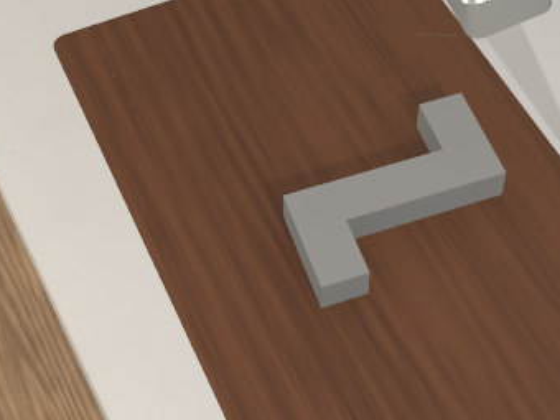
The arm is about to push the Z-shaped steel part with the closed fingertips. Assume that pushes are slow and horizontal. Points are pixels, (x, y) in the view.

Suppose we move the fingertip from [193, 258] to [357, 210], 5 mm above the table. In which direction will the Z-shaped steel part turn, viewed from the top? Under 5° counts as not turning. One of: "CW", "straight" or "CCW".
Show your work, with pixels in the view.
In the view, it goes mostly right.
The center of mass is at [394, 195].
The push's line passes through the center of mass.
Pushing right, through the center of mass, slides it with almost no turn.
Answer: straight
